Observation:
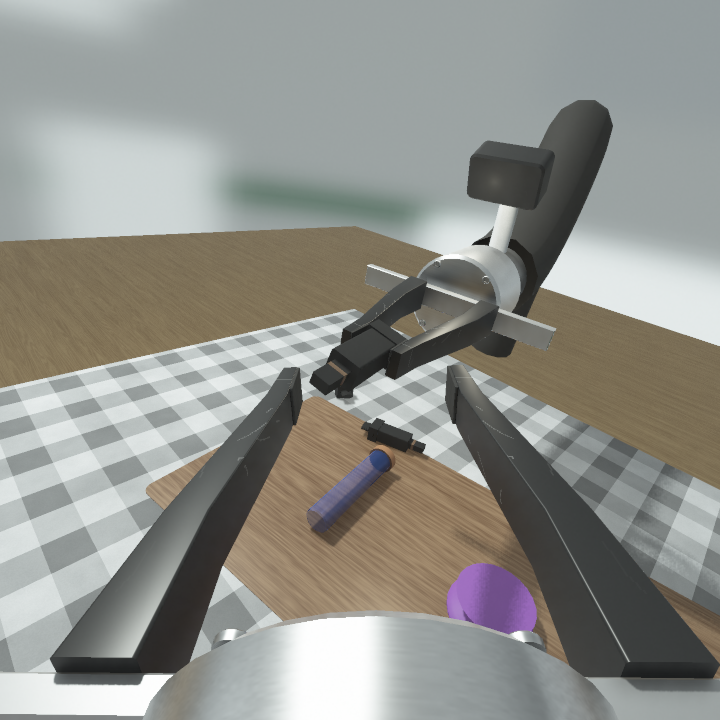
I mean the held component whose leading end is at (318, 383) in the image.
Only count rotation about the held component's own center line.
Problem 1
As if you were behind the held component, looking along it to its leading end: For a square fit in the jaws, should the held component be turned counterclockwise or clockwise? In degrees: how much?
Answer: 14° clockwise
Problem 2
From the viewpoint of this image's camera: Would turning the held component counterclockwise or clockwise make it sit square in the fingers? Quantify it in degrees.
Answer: 14° counterclockwise
